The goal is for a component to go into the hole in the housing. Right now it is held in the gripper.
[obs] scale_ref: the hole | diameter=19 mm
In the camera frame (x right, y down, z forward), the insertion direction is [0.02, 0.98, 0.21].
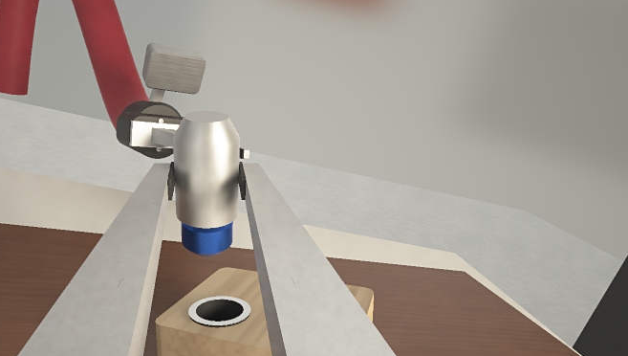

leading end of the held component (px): (207, 246)
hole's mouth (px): (219, 309)
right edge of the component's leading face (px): (224, 246)
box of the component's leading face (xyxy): [189, 237, 224, 256]
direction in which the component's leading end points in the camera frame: [-0.02, 0.90, 0.43]
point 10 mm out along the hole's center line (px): (218, 286)
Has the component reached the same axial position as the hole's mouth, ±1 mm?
no
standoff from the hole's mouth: 28.4 mm
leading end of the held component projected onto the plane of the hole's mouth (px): (209, 317)
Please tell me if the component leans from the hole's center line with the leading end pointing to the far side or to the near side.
far side
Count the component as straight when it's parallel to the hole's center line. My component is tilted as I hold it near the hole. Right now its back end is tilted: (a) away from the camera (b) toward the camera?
b
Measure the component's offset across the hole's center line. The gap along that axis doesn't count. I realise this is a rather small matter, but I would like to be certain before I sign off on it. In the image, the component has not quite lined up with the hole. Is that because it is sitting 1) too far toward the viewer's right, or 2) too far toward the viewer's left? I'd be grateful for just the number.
2
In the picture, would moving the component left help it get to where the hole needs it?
No
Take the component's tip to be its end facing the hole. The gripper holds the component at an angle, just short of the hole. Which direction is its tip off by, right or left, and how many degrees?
Left, 2 degrees
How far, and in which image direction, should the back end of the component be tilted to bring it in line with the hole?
2° to the left
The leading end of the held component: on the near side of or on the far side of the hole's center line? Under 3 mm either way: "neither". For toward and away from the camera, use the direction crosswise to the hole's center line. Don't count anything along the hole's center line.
near side
